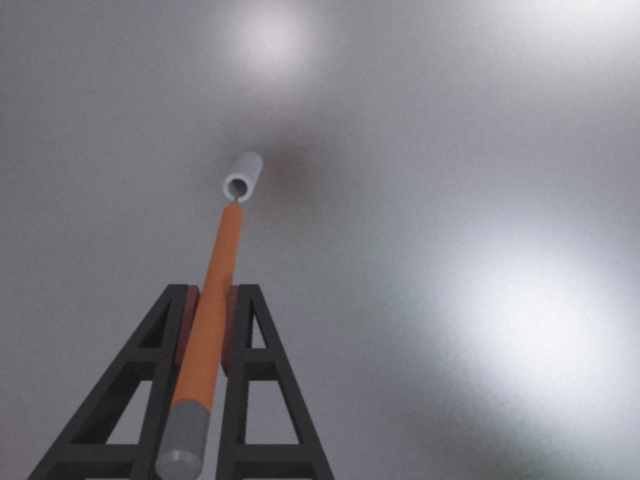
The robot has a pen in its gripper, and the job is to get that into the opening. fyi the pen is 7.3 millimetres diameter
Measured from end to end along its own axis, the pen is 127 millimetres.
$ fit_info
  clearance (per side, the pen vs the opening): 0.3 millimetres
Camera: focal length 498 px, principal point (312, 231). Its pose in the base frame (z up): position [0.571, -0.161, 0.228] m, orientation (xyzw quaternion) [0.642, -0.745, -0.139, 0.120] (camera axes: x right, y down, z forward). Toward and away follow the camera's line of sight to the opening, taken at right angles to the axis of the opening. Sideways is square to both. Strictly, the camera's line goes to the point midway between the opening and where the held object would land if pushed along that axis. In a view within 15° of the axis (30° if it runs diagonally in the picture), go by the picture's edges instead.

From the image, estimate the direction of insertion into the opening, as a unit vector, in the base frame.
[0.00, 0.00, -1.00]
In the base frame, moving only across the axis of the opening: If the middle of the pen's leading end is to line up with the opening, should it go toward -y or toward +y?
-y
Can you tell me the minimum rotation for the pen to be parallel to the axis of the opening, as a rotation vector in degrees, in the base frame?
[-4, 3, 0]
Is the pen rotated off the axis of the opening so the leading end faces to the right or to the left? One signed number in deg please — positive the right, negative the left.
-5
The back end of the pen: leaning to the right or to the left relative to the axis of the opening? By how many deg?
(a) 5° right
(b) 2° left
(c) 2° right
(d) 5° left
a
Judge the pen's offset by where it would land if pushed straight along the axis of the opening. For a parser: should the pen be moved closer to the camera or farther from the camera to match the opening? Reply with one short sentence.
It should be moved closer to the camera.
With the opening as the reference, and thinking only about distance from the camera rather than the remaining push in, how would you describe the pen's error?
Further from the camera than the target
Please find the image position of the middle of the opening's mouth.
(237, 188)
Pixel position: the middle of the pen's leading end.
(236, 197)
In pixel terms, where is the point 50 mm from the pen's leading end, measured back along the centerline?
(224, 254)
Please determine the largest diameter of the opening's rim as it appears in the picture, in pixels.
20 px
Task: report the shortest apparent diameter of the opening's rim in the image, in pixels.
19 px
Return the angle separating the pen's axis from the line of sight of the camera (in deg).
20°
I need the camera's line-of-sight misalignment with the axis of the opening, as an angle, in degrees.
18°
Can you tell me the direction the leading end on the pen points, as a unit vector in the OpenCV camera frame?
[-0.07, -0.40, 0.92]
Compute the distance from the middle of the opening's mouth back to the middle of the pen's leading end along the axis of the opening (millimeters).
1.9 mm
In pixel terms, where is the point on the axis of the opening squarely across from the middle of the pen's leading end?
(237, 189)
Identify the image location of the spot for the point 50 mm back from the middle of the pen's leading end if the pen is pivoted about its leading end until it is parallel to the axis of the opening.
(212, 248)
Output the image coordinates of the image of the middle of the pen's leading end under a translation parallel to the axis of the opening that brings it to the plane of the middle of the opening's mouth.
(237, 196)
